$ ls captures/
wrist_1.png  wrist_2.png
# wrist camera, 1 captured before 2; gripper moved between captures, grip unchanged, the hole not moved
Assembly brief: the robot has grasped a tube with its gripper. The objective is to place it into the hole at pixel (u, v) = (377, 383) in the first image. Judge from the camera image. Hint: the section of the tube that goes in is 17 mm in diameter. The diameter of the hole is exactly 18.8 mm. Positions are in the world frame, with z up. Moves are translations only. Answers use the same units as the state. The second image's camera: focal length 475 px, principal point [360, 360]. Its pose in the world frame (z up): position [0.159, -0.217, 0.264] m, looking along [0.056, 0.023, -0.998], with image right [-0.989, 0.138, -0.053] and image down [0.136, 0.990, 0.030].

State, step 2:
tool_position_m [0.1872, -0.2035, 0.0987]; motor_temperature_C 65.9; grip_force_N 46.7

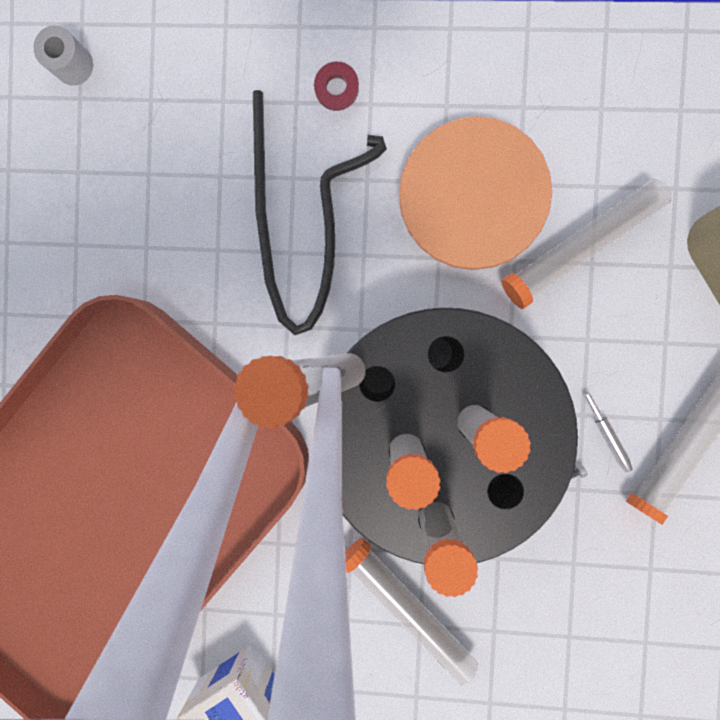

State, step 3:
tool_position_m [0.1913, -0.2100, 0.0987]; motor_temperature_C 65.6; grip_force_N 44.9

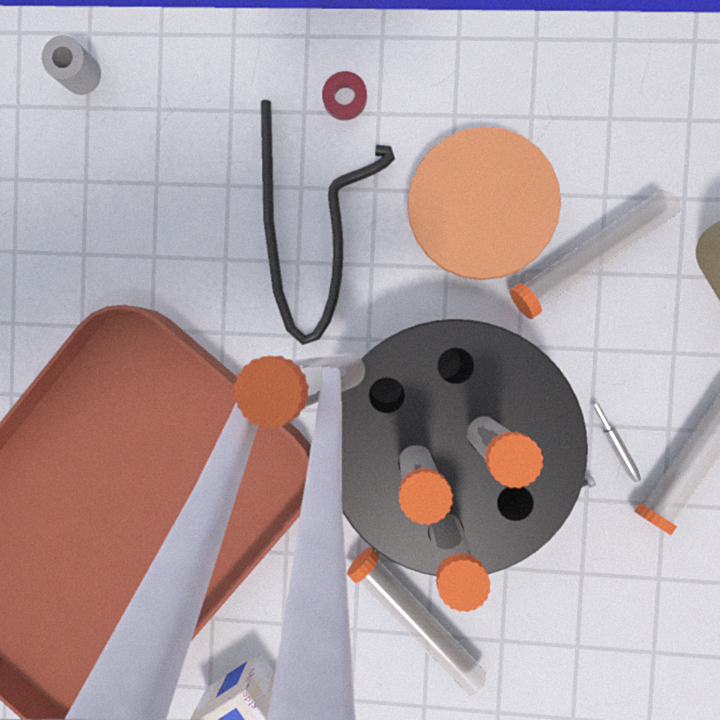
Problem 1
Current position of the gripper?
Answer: [0.1913, -0.2100, 0.0987]
